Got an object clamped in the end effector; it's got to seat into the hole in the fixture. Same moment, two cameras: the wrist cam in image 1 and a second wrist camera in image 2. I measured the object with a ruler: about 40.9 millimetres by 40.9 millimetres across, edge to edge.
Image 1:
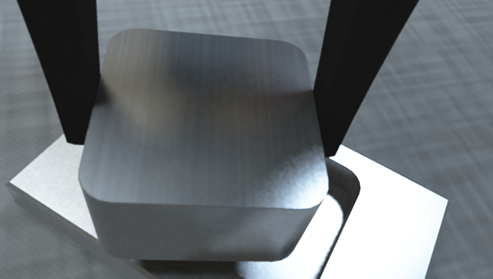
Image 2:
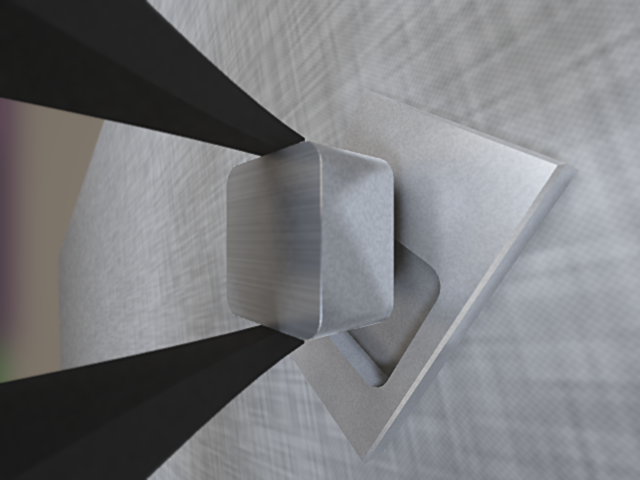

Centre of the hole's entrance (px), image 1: (264,195)
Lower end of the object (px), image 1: (202,173)
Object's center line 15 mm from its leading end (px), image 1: (206,133)
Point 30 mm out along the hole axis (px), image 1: (291,120)
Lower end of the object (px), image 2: (334,240)
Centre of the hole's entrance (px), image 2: (360,293)
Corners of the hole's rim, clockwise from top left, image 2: (344,201), (449,279), (377,396), (301,303)
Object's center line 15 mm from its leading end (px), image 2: (291,240)
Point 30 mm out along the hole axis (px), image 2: (276,306)
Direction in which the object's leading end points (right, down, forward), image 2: [0.75, 0.00, 0.66]
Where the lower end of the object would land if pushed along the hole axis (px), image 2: (358,240)
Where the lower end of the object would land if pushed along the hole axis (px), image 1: (200,195)

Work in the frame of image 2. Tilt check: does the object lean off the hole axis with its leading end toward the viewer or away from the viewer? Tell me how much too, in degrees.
0.0°

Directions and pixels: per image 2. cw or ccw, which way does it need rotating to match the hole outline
cw

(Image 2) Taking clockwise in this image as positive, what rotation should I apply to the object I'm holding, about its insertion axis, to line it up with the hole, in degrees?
+31.6°

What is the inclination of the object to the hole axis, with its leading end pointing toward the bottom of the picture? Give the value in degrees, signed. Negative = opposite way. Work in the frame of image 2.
0.0

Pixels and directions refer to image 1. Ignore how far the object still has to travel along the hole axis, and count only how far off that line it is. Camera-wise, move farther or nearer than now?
Farther

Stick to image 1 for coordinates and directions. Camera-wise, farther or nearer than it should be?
Nearer
